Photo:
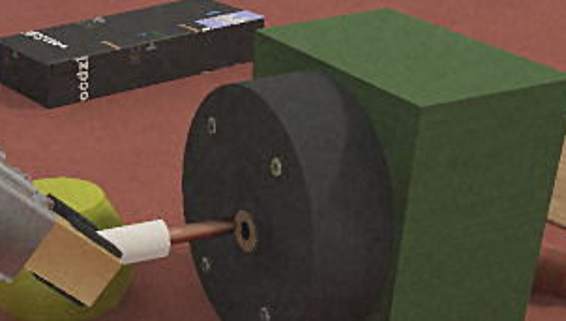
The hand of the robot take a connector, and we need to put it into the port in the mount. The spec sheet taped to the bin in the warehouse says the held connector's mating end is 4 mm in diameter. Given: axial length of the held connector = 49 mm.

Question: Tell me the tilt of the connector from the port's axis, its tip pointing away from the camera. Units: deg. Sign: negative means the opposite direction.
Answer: -2
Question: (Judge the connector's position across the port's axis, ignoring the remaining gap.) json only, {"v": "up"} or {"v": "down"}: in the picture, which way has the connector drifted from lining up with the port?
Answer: {"v": "up"}
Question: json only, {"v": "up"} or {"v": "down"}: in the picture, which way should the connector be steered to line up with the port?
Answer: {"v": "down"}
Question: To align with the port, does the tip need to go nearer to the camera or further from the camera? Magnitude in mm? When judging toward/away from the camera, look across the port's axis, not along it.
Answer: 0.8 mm nearer
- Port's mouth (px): (245,231)
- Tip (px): (234,224)
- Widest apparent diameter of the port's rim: 19 px
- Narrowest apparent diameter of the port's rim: 9 px
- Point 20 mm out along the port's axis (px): (166,247)
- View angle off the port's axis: 63 degrees
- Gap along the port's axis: 2.0 mm
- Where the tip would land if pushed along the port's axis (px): (242,222)
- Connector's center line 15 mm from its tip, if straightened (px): (175,236)
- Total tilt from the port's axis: 2 degrees
